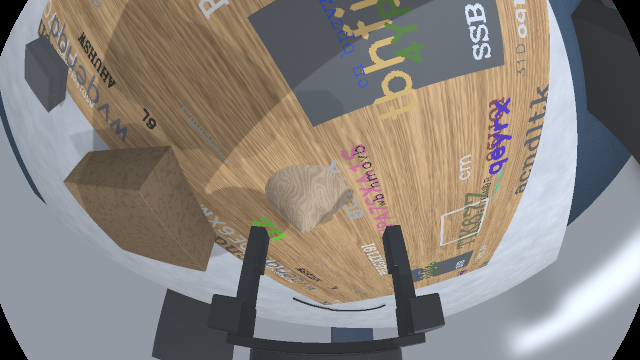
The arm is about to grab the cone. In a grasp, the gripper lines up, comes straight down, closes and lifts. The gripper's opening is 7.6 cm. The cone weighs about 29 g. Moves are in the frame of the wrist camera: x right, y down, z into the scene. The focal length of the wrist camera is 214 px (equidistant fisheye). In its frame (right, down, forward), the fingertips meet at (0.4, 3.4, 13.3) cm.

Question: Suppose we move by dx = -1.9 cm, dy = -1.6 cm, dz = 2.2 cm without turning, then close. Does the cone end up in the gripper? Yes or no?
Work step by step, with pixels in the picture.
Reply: Open fingertips: (250, 204) and (351, 204)
Their height above the table: 2.1 cm
Way in: clear.
The fingers overlap it by 1.0 cm from their tips.
They meet a corner or a slope.
That's too steep for friction to hold.
Answer: No

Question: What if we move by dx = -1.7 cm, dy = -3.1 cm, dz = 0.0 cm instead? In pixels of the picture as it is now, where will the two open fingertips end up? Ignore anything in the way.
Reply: (241, 185) and (358, 184)
